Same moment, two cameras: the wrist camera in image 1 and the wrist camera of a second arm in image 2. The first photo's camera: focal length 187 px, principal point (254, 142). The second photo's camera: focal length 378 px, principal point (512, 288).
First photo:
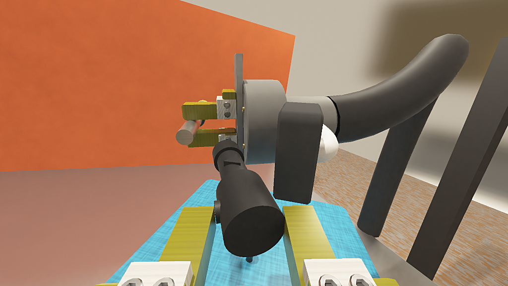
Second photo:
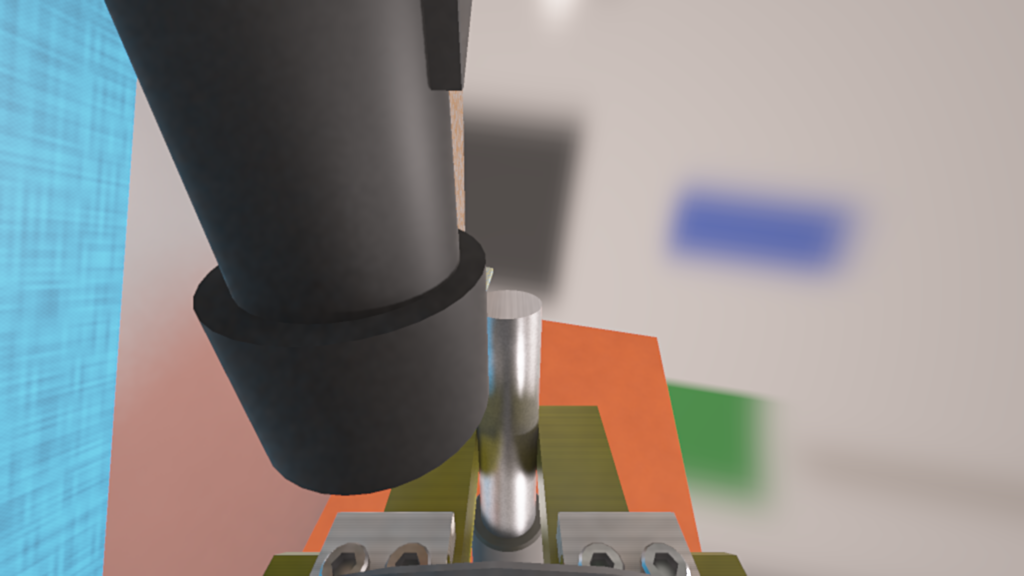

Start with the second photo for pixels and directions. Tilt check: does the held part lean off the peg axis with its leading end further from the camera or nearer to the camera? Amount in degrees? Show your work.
If it were straight, the held part would be seen about 55° from end-on
It's seen about 46° from end-on
Its back end leans 55 - 46 = 9° nearer to the camera, so its leading end points further from the camera
=> 9 deg further
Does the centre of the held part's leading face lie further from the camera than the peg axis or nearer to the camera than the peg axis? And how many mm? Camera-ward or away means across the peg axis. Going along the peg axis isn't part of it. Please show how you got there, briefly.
The second photo: leading end at (384, 394), peg at (507, 303)
The first photo: leading end at (226, 152), peg at (184, 137)
Let g be the gap along the axis, d the offset away from the second photo's camera, and s the offset to the right in the second photo
s ≈ -16.9 mm
In the second photo it looks -9.5 mm out along the axis: 0.91 g + 0.41 d + 0.05 s = -9.5
In the first photo it looks 32.8 mm across the axis (right is positive): -0.73 d - 0.68 s = 32.8
Solving: g = 3.6 mm, d = -29.2 mm
=> 29.2 mm nearer
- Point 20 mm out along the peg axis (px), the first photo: (178, 147)
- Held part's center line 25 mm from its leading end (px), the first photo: (231, 167)
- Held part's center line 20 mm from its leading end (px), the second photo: (343, 210)
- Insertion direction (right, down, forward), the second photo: [0.00, 0.93, 0.37]
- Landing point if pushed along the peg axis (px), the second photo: (388, 421)
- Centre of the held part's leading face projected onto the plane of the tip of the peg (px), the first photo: (226, 150)
